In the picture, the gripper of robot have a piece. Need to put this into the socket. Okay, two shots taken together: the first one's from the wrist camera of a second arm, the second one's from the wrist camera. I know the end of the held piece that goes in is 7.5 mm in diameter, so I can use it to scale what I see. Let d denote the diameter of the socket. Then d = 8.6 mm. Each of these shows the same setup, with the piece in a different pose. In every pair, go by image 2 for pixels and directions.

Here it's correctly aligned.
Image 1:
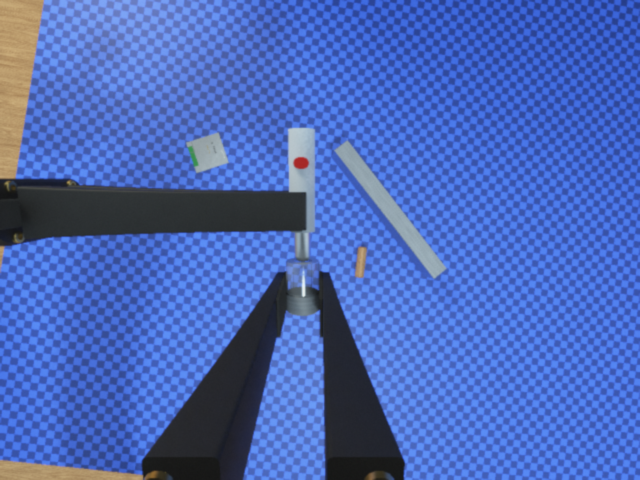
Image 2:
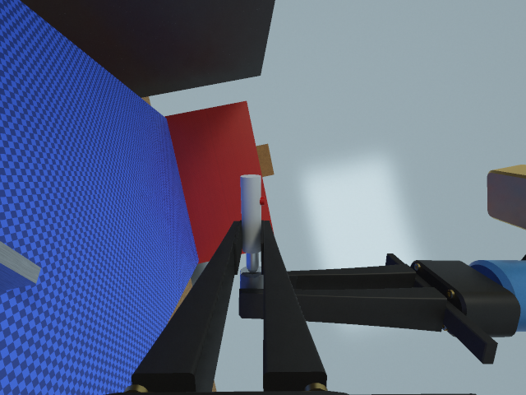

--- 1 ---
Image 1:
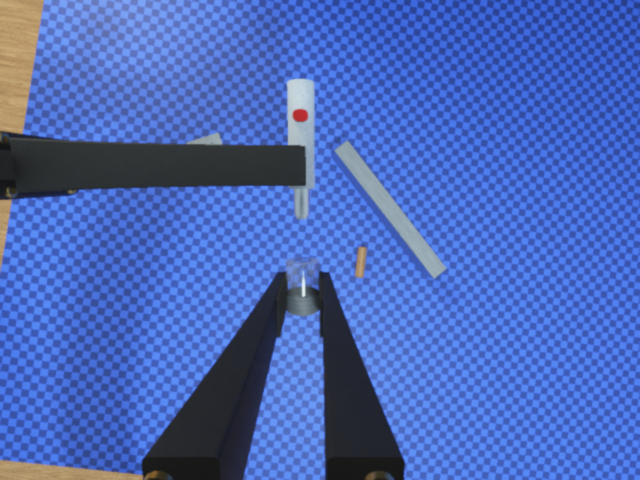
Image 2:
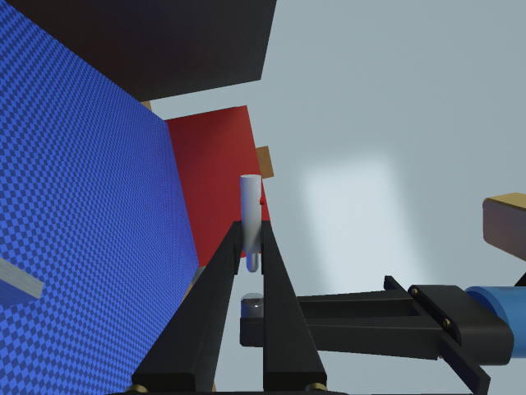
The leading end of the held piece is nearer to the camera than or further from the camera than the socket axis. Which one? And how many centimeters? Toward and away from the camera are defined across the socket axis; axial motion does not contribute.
0.0 cm

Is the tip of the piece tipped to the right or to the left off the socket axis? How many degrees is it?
0 degrees

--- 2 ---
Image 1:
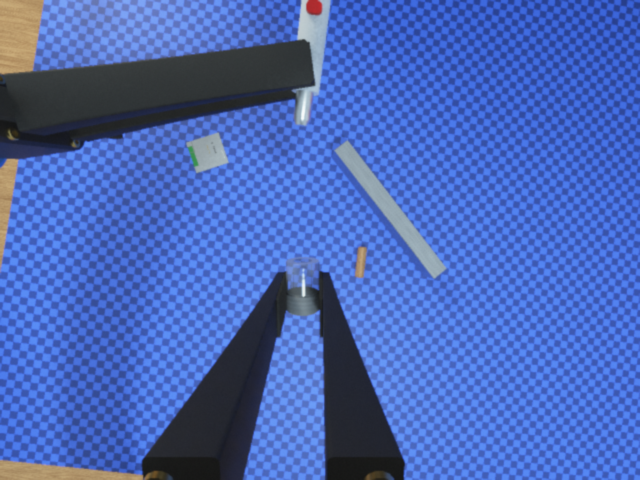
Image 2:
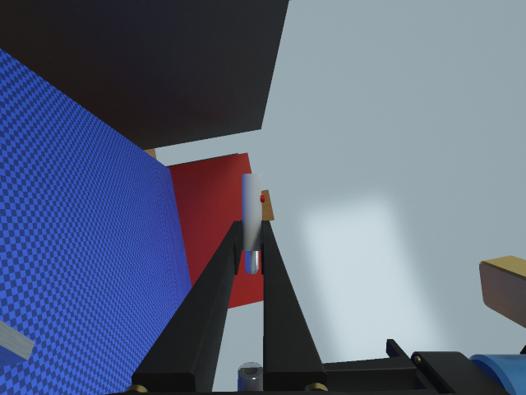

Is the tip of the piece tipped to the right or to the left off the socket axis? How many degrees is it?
1 degree left
